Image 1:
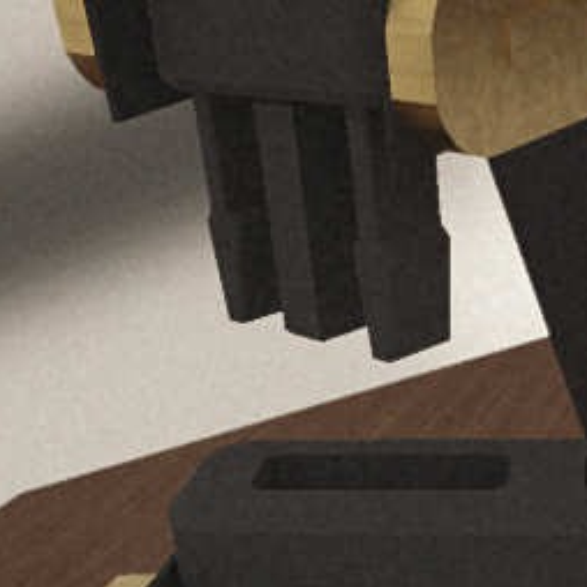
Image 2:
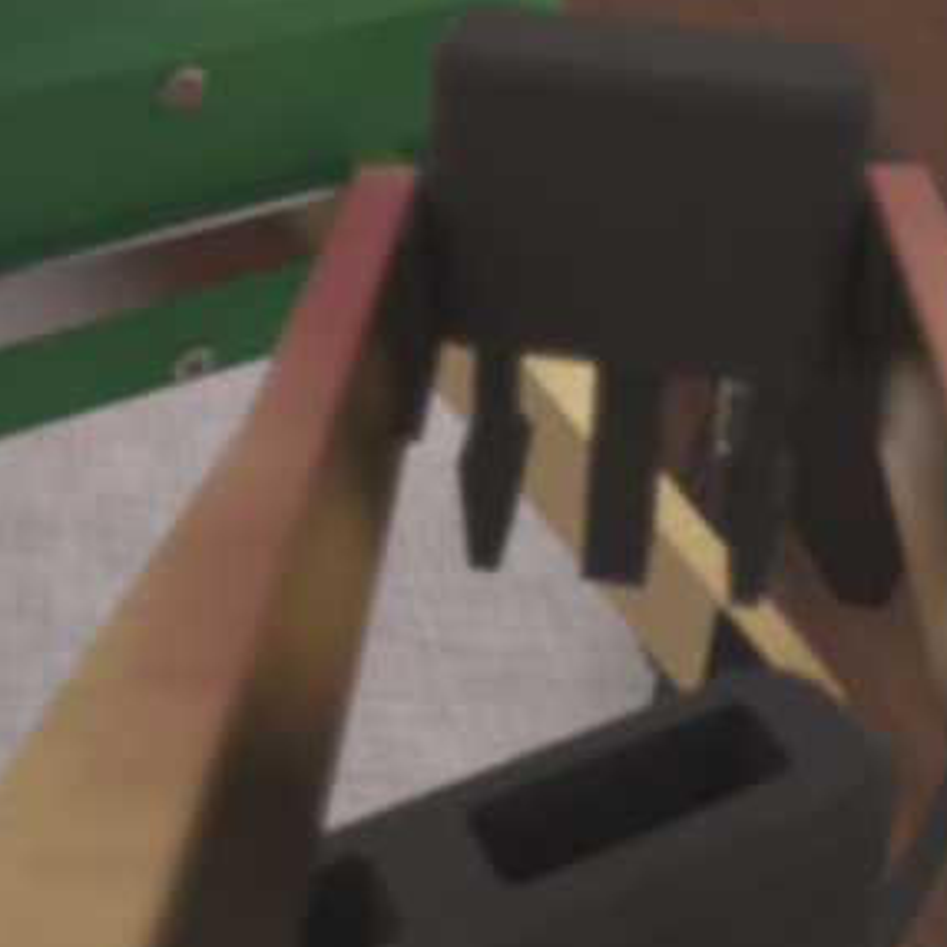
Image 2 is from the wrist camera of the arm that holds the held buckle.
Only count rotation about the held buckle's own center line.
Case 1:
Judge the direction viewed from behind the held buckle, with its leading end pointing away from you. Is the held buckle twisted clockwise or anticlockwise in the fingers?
Clockwise

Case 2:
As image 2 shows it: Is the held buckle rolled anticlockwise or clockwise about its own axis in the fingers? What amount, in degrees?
Clockwise, 7°
